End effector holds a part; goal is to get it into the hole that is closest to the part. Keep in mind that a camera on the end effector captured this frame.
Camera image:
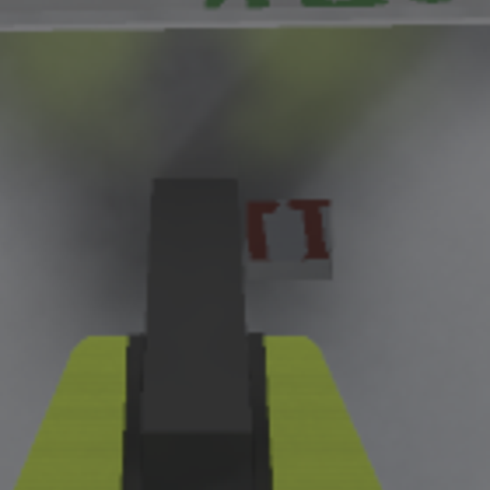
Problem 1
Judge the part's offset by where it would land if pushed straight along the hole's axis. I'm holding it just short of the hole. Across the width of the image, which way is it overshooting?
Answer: To the left.

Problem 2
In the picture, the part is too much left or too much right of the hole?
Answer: Too much left

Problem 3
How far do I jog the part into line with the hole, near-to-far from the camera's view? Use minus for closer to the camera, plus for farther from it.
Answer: +2.9 mm

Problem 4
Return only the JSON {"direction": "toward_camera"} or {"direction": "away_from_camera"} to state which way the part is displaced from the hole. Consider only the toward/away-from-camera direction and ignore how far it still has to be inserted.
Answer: {"direction": "toward_camera"}

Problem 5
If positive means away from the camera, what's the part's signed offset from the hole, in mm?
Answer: -2.9 mm
